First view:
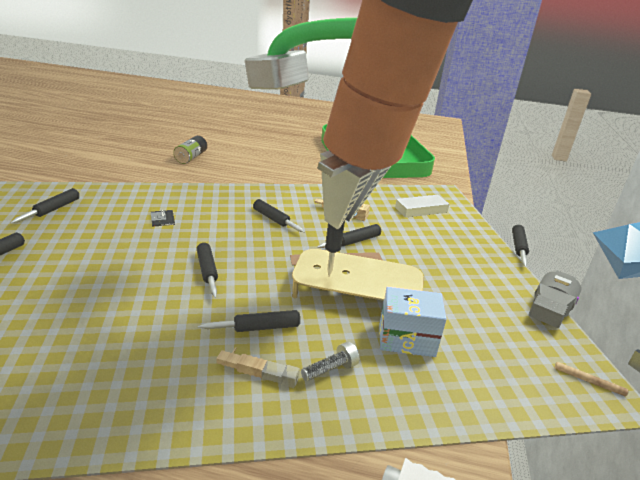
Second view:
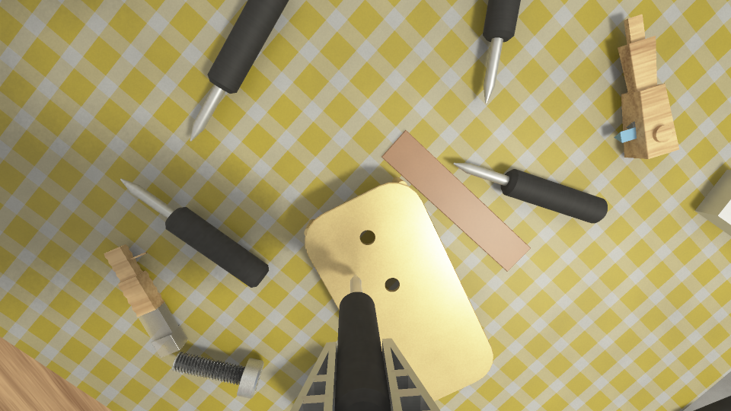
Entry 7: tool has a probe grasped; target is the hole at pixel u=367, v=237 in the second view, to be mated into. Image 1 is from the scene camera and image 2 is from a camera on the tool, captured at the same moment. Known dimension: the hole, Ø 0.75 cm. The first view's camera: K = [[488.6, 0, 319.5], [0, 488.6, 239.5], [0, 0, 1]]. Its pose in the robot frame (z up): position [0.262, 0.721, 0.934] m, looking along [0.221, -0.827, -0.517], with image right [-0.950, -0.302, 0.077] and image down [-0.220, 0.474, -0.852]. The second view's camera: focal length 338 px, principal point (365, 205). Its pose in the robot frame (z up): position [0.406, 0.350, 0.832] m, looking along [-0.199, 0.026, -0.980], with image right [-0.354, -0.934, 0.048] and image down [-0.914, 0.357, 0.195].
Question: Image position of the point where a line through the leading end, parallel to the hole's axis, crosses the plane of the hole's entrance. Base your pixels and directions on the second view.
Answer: (355, 274)
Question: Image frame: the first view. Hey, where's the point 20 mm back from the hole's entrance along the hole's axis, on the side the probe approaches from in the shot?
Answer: (318, 248)
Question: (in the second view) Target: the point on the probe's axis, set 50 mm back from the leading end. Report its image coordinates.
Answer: (358, 337)
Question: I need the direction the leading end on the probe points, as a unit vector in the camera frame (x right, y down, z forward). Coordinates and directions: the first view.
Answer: [-0.10, 0.84, 0.53]
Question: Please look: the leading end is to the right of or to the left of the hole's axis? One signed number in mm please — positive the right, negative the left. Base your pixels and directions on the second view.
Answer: -8
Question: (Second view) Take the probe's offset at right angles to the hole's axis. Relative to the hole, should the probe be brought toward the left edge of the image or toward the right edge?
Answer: It should be brought toward the right edge.
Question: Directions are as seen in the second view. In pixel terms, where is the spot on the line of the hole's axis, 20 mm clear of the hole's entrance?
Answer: (370, 251)
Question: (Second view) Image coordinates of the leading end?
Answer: (355, 275)
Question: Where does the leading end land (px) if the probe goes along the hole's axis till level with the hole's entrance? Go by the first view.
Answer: (328, 277)
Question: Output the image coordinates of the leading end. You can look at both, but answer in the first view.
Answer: (328, 276)
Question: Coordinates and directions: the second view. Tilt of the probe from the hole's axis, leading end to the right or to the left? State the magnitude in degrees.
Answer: Left, 0.2°
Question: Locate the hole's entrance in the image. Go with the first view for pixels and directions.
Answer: (317, 266)
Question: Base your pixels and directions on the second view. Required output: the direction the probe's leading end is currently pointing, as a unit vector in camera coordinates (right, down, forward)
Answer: [-0.05, -0.22, 0.97]
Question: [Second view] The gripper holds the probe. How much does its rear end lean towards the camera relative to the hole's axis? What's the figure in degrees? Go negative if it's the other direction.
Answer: -1.5
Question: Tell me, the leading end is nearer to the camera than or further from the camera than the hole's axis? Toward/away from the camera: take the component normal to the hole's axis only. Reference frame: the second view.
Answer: Further
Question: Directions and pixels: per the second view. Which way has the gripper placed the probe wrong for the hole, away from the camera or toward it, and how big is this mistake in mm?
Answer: Away from the camera, 18 mm.
